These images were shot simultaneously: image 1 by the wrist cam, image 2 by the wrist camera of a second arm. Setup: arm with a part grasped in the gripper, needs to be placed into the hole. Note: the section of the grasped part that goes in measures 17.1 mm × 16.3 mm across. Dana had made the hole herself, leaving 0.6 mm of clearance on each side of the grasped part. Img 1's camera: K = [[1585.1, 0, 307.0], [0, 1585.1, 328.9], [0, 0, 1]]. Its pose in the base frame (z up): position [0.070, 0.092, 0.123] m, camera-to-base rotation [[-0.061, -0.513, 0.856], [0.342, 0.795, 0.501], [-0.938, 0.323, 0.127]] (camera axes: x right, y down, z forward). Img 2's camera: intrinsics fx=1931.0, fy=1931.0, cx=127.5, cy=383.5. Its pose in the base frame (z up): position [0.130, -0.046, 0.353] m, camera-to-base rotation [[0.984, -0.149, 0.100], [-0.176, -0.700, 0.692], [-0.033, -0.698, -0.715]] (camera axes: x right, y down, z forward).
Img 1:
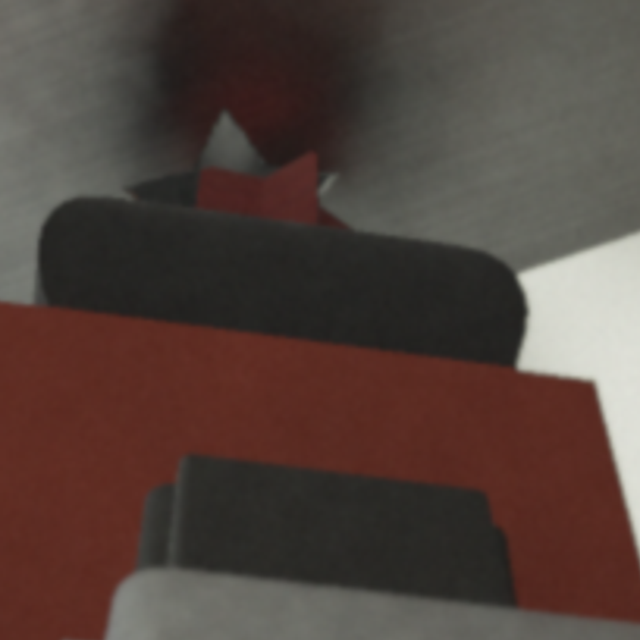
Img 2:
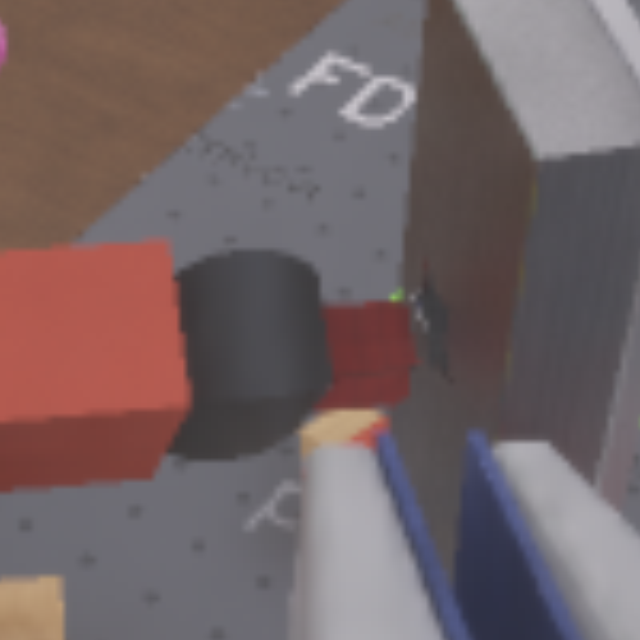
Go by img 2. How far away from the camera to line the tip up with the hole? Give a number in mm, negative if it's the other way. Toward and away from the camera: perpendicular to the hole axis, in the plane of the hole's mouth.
-3
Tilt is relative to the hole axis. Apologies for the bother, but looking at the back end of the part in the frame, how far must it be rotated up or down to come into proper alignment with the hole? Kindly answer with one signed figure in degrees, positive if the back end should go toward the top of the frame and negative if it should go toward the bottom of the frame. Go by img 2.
-4°
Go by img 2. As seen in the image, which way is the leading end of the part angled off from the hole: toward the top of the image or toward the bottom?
bottom
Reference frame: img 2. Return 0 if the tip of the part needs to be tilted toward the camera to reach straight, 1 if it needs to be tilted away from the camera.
0
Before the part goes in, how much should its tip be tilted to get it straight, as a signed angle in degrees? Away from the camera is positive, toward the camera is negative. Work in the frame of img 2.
-2°
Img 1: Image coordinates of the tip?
(272, 217)
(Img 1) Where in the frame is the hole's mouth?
(232, 212)
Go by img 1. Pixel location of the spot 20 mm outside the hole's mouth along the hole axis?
(236, 317)
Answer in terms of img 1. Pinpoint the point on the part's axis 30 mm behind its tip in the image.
(265, 407)
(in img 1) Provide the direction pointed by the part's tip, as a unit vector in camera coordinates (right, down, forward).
[0.00, -0.55, 0.83]
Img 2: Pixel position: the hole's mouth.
(432, 323)
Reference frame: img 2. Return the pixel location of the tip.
(404, 347)
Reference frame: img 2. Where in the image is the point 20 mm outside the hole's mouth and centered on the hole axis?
(305, 342)
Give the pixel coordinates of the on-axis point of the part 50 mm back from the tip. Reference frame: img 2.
(83, 372)
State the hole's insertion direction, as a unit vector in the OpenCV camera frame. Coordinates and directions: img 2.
[0.98, -0.15, 0.10]
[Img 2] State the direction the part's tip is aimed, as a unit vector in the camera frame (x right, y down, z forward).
[0.99, -0.08, 0.14]
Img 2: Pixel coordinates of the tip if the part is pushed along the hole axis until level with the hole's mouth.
(431, 342)
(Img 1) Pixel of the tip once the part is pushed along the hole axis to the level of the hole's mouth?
(270, 197)
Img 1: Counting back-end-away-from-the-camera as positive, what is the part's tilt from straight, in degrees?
3 degrees
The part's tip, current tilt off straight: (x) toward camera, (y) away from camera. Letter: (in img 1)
x
